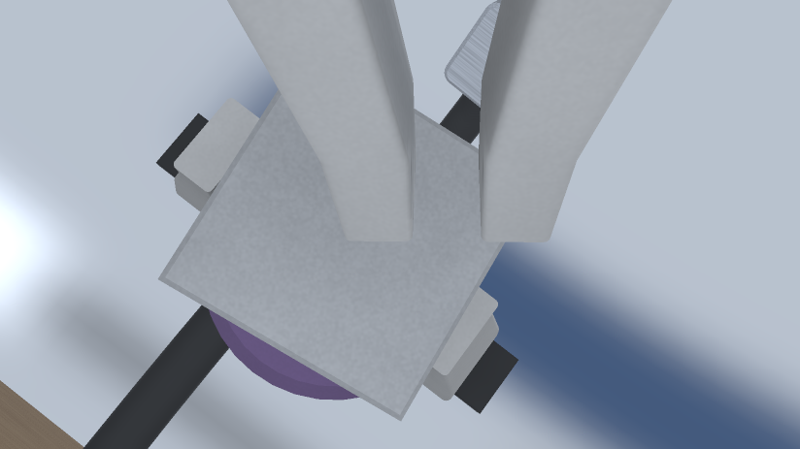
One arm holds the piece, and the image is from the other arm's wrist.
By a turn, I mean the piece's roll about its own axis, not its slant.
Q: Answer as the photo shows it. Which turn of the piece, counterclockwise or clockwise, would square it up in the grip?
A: clockwise
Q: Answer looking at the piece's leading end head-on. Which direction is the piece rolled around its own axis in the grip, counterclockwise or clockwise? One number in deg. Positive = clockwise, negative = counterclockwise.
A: -7
